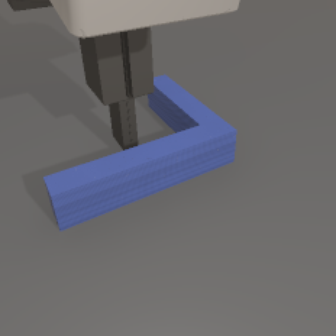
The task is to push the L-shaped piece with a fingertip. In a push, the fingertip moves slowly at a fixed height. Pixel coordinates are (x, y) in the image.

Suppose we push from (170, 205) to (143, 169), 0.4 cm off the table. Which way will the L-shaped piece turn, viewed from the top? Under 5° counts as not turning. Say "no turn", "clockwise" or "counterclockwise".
clockwise
